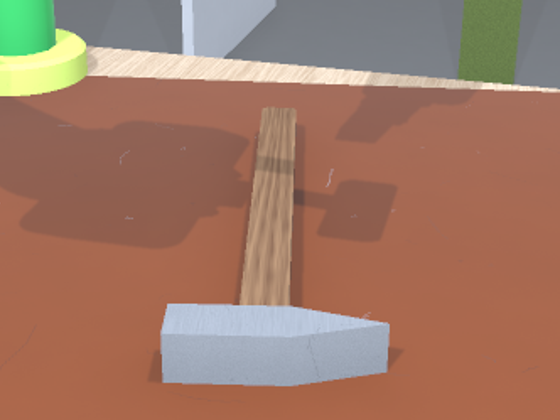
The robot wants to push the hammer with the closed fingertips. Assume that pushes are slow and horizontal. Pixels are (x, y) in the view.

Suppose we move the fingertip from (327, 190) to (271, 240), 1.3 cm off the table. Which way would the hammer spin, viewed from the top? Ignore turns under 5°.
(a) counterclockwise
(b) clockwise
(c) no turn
a
